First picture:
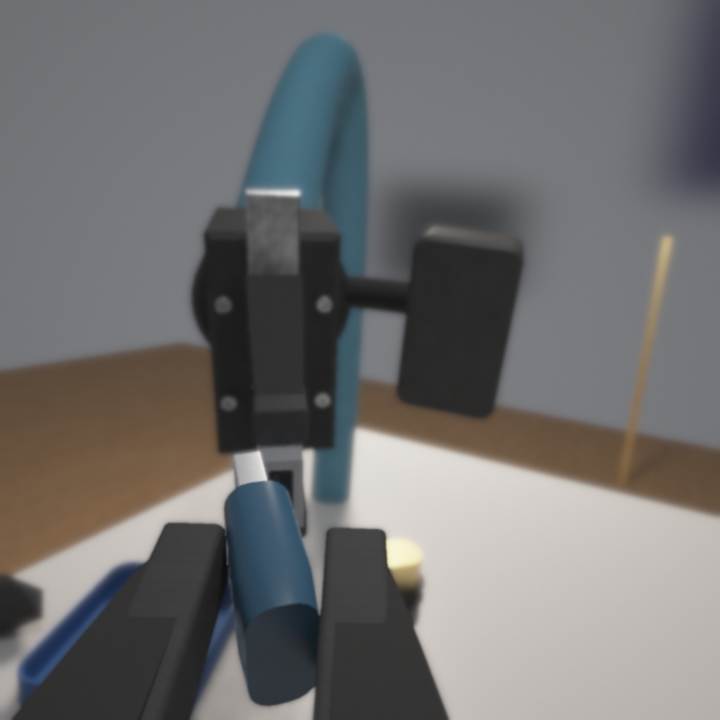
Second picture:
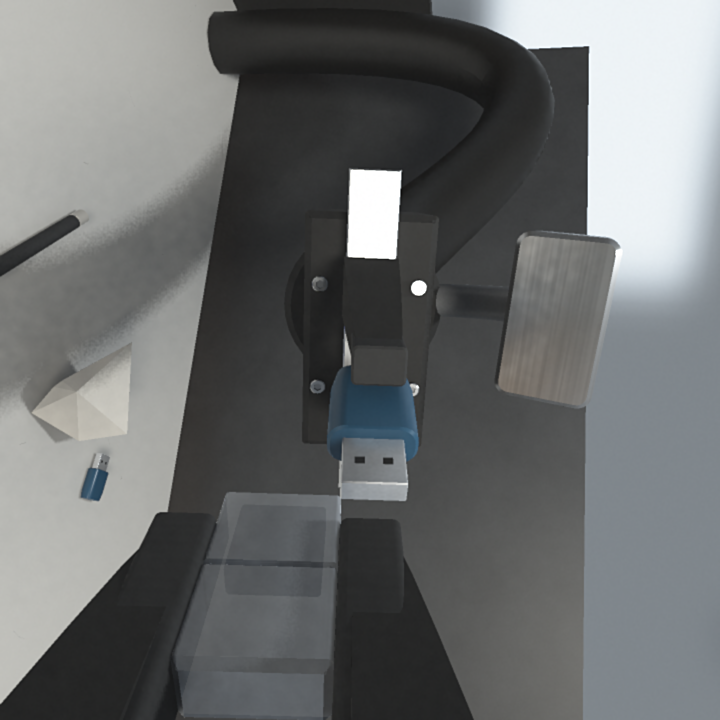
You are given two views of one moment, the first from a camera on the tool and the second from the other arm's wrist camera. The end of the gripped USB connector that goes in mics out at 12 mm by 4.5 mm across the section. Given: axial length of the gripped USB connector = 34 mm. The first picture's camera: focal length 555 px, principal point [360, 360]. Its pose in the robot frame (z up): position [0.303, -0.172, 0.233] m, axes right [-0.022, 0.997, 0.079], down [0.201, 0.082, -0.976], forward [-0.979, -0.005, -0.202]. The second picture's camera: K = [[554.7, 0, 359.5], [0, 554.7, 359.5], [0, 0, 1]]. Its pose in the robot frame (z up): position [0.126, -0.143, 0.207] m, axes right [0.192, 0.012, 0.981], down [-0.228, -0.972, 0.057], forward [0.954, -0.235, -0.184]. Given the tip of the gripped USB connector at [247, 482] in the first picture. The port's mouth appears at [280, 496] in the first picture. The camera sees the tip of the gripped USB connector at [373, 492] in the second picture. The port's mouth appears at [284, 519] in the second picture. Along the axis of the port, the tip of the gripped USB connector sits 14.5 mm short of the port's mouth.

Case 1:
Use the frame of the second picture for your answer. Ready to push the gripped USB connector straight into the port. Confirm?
Not yet. Tilt the gripped USB connector's tail end 8° further from the camera, pivoting on its tip. Move the gripped USB connector 14.3 mm to the left and 5.4 mm nearer to the camera. Then slide it straight in.
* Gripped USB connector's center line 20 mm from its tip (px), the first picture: [265, 567]
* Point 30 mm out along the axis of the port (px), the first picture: [286, 615]
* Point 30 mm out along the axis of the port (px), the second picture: [302, 416]
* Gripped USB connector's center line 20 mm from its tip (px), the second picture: [372, 420]
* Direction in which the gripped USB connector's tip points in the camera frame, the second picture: [0.00, 0.55, -0.84]
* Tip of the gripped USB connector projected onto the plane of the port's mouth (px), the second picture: [376, 551]
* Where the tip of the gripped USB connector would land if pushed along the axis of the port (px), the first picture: [249, 437]
